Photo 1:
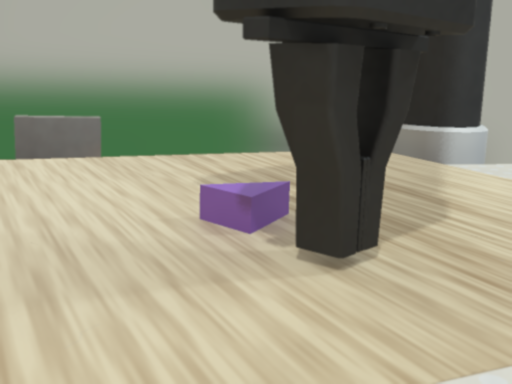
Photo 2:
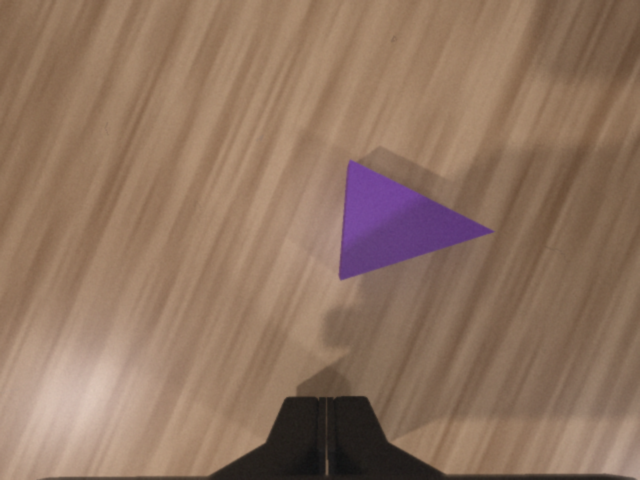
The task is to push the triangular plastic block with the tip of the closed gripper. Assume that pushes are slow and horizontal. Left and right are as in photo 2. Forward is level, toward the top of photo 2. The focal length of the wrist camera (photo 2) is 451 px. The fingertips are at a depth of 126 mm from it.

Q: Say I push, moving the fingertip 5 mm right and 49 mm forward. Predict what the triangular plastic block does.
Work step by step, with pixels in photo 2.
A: The push goes from (326, 430) to (345, 255).
In photo 2, it goes mostly up.
The center of mass is at (390, 224).
The push's line passes left of the center of mass.
Pushing up, left of the center of mass, turns it clockwise.
Answer: It slides, and turns clockwise by about 25° (seen from above).

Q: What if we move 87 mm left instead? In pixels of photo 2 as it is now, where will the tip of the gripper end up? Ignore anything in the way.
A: (16, 429)

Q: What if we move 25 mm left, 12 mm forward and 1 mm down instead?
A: (239, 384)
